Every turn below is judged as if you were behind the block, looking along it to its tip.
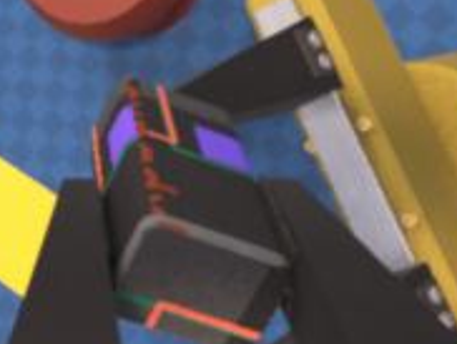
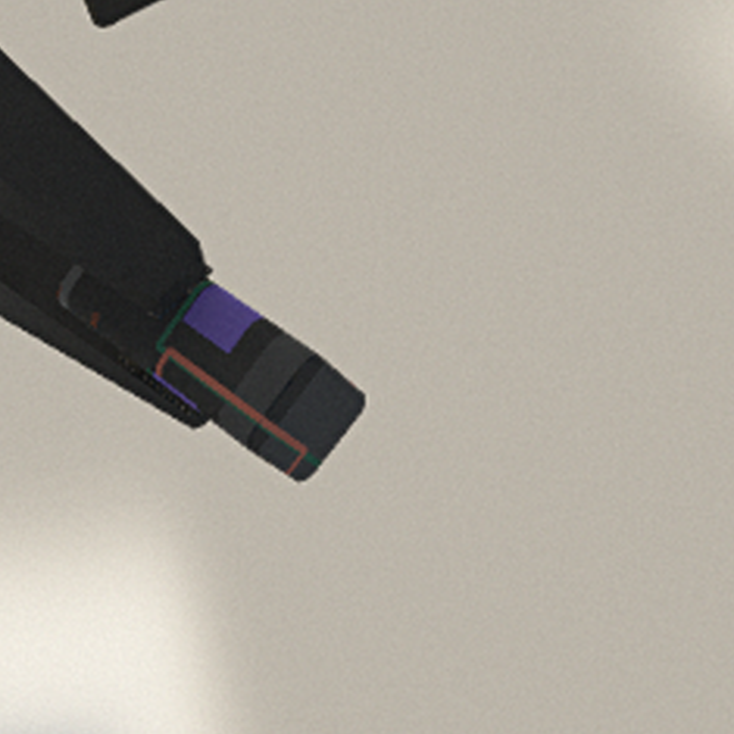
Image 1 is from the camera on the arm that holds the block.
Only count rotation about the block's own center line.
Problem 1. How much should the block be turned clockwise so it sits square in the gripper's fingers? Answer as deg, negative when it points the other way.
-21

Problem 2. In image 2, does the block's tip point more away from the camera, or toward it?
Toward

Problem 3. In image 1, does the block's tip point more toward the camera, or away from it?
Away
